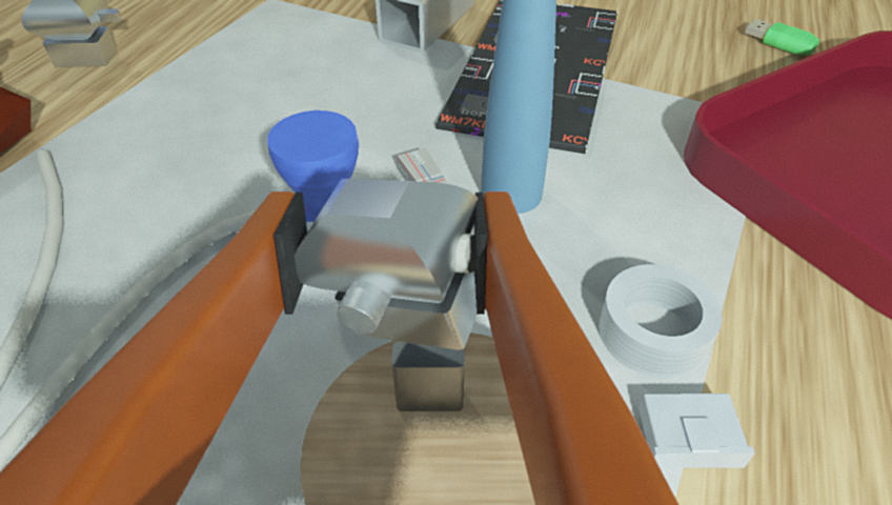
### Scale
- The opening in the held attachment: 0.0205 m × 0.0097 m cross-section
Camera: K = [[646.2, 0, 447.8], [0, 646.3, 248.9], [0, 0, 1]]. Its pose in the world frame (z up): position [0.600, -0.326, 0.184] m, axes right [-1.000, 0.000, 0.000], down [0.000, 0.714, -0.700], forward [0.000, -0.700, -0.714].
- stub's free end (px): (428, 354)
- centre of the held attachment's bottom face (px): (420, 312)
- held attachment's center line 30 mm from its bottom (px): (381, 226)
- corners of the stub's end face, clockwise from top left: (393, 341), (464, 341), (464, 367), (391, 367)
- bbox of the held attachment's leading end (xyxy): [353, 277, 486, 351]
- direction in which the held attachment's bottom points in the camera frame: [0.25, 0.68, 0.70]
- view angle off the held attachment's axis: 42 degrees
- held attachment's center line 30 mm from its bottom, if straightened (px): (415, 223)
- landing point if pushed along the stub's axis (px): (422, 349)
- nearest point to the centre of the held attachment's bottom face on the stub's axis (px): (426, 317)

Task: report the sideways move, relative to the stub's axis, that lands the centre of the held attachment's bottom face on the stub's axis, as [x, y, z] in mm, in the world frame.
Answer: [-1.7, 1.6, 0.0]

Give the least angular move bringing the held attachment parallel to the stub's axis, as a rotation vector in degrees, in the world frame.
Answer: [0, -14, 0]

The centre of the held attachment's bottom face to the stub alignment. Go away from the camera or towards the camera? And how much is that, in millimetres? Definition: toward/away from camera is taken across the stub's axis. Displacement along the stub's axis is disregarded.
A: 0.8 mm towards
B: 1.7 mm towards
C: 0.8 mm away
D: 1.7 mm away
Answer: B

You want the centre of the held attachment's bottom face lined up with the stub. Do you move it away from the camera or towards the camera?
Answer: towards

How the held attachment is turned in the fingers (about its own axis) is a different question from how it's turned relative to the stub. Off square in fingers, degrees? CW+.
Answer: +19°

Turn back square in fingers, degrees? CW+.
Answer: -19°

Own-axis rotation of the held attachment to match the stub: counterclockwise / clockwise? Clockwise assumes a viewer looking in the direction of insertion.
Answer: counterclockwise

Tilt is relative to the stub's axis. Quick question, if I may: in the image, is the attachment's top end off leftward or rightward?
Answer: It is off 14° leftward.

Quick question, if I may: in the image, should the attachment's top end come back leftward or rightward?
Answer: It should come back 14° rightward.

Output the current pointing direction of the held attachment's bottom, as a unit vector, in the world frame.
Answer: [-0.25, 0.00, -0.97]

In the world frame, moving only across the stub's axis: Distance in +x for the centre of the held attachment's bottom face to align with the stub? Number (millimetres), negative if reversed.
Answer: -1.7
